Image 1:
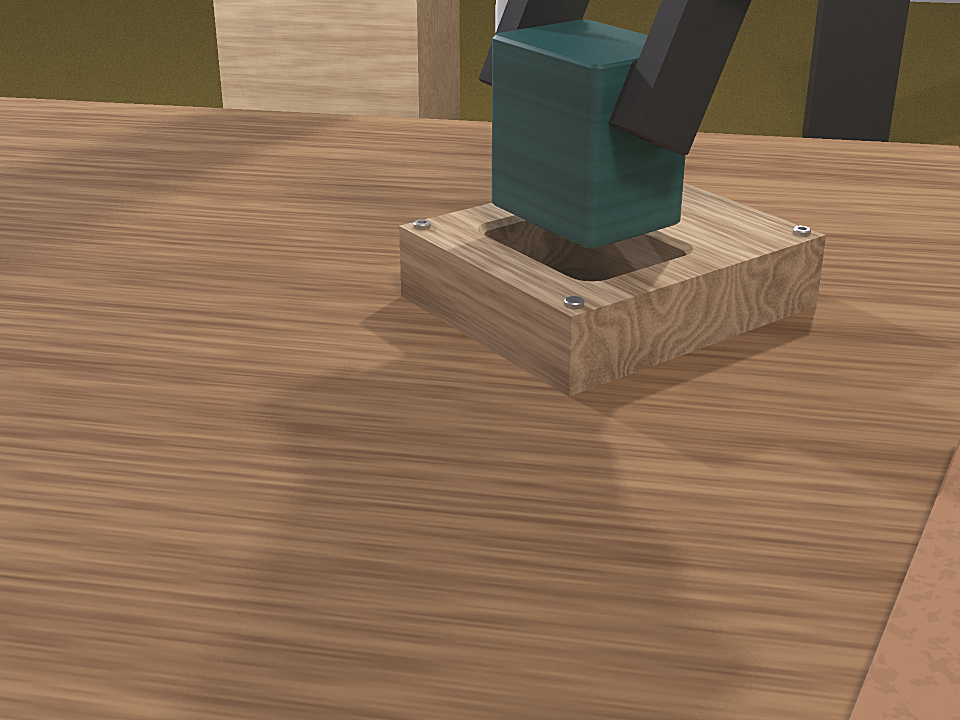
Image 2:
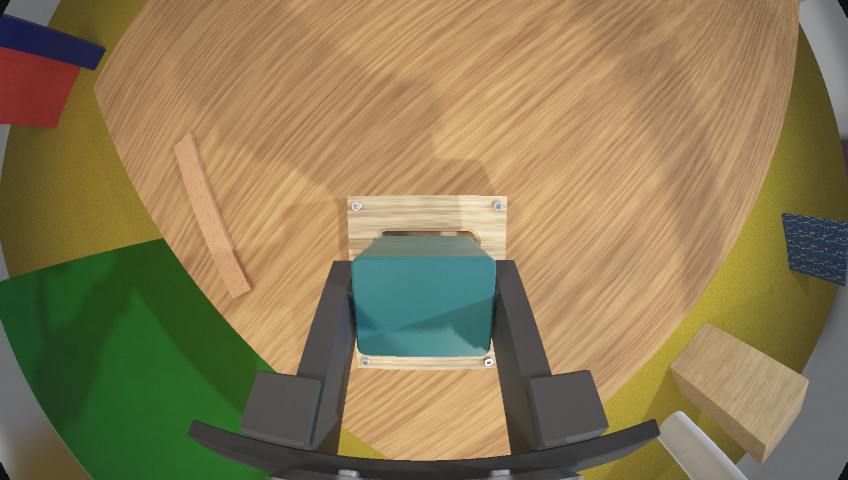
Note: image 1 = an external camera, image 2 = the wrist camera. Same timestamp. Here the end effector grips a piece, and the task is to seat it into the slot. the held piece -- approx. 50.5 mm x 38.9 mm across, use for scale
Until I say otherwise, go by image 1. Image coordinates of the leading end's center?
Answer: [584, 213]
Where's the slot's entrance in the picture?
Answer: [583, 238]
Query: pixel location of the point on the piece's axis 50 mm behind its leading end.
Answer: [590, 55]
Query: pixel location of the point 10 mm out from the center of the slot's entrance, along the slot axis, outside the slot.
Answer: [584, 208]
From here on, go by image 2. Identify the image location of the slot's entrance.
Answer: [426, 270]
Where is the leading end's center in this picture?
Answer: [424, 272]
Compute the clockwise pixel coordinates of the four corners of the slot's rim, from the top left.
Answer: [376, 231], [477, 231], [474, 306], [378, 307]
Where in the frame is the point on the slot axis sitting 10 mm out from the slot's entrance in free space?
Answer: [427, 275]
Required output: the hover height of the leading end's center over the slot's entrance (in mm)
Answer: 9 mm
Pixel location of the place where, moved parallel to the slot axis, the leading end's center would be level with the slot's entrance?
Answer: [424, 268]
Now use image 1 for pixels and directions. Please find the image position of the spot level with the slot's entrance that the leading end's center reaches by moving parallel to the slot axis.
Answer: [582, 240]
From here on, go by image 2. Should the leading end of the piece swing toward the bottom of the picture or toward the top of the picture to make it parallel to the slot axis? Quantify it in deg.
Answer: 0 degrees
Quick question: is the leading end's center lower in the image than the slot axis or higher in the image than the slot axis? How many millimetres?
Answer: Higher, 1 mm
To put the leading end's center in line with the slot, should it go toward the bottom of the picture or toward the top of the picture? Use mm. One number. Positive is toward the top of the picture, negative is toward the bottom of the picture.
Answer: -1
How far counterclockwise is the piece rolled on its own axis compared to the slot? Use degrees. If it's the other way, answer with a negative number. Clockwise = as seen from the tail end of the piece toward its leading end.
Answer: 0
